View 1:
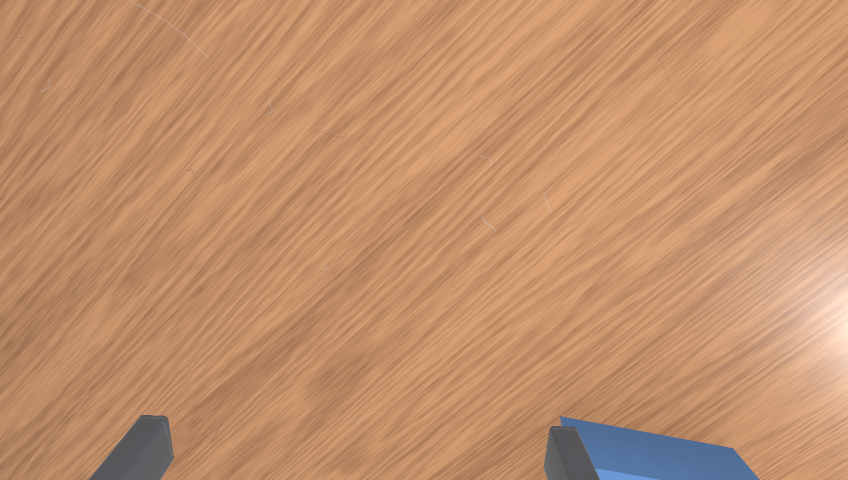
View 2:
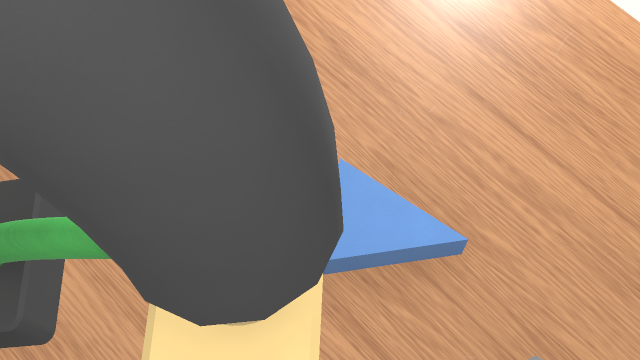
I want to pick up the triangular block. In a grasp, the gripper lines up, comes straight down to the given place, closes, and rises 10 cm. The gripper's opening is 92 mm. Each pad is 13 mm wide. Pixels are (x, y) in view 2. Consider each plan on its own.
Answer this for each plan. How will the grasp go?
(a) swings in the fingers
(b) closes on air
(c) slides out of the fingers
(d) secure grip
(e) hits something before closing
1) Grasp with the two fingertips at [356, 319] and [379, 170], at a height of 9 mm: d
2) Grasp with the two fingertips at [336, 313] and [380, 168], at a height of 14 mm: d
